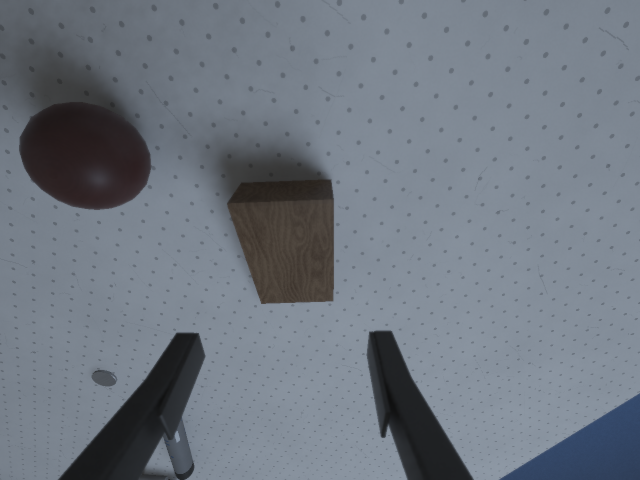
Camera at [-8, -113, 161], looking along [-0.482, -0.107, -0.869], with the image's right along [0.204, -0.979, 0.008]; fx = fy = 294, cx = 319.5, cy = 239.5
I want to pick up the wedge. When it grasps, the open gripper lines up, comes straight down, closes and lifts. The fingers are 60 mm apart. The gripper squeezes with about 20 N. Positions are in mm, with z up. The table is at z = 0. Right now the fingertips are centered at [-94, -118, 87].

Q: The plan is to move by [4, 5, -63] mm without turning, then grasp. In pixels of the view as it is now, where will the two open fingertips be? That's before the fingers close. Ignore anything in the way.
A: [232, 244] and [342, 244]

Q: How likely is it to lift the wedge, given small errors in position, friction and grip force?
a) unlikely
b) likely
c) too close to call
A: c

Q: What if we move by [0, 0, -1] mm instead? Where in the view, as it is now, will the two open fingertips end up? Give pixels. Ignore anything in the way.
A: [203, 342] and [367, 340]

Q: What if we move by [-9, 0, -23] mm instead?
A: [220, 316] and [354, 315]

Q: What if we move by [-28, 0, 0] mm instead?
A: [201, 390] and [348, 389]

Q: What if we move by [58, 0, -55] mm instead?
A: [247, 151] and [386, 150]
